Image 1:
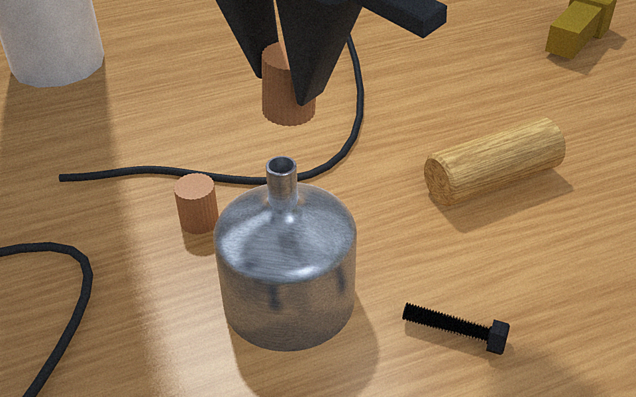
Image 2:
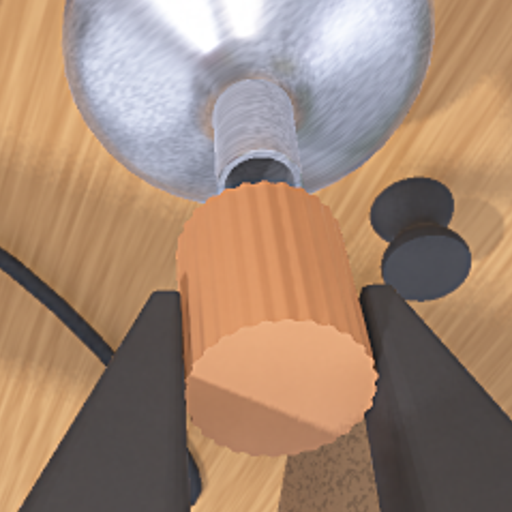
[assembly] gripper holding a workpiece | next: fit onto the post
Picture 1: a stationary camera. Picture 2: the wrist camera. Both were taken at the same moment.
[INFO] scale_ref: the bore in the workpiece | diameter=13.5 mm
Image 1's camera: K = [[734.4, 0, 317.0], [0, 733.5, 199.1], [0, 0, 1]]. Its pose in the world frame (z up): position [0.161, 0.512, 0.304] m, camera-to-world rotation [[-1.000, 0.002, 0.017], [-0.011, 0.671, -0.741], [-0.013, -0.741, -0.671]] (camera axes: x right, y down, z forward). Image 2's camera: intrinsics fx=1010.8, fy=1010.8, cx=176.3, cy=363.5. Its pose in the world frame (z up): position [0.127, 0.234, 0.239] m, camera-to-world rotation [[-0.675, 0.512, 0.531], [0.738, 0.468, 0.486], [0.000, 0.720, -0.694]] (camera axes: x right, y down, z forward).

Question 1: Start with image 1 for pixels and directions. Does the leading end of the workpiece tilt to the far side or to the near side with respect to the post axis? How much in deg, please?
0 degrees
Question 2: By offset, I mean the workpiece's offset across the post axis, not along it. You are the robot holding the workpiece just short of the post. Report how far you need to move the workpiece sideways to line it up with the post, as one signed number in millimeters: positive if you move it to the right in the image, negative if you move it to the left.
-4 mm
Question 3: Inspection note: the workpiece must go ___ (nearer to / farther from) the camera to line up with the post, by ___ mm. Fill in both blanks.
Nearer to, 5 mm
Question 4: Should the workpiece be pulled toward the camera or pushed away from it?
pulled
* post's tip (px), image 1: (281, 165)
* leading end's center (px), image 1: (288, 110)
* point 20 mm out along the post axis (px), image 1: (278, 122)
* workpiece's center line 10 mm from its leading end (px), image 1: (289, 87)
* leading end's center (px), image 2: (259, 251)
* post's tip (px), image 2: (259, 186)
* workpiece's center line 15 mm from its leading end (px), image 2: (272, 338)
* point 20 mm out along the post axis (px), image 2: (269, 285)
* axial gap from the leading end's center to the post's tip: 0.021 m
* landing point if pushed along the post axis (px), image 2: (250, 147)
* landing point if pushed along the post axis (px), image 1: (290, 156)
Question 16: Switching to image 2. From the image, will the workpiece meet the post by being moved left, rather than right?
No
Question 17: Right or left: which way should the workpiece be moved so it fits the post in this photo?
right
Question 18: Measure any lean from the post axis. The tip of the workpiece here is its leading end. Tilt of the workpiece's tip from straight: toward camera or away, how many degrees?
Away, 2°
